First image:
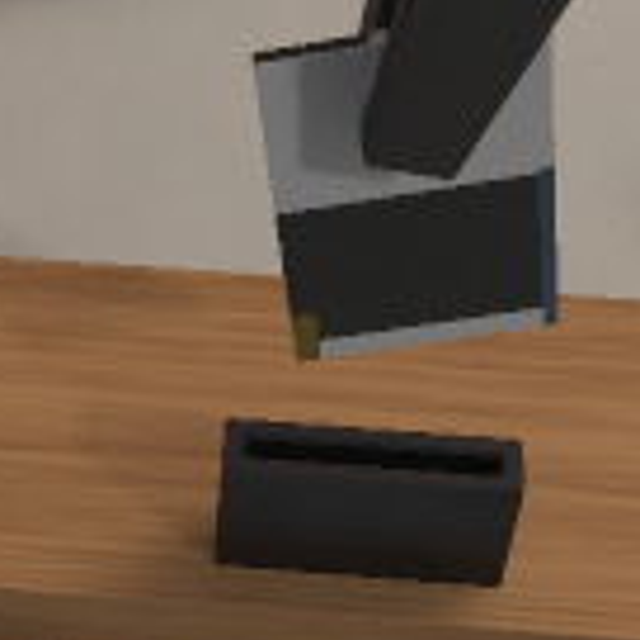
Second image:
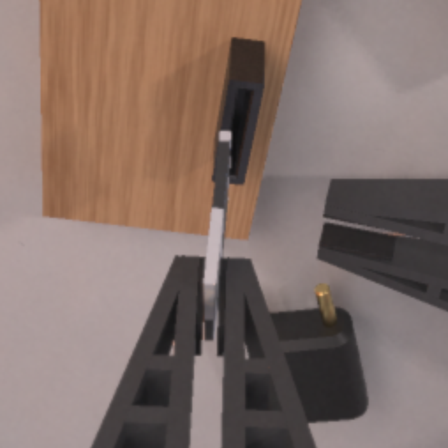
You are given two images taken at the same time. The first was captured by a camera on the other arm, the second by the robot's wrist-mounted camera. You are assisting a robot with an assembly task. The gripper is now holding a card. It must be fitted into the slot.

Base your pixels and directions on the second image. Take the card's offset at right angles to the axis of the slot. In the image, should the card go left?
No

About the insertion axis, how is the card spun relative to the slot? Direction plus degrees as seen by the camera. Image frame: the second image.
CCW 5.5°

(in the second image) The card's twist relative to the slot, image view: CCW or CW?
CCW

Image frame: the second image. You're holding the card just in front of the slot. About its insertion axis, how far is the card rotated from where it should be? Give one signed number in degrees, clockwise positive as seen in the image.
-5.5°

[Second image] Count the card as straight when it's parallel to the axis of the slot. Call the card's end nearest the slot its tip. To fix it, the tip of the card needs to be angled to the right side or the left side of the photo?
It needs to be angled to the left side.

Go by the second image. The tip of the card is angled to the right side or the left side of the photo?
It is angled to the right side.

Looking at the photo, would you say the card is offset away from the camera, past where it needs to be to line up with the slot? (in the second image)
No

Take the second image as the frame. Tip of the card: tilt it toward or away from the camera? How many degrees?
Away, 11.4°

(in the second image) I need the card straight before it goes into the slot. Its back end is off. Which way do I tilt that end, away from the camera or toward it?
Toward the camera.

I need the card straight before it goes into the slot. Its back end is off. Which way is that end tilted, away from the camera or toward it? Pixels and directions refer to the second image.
Away from the camera.
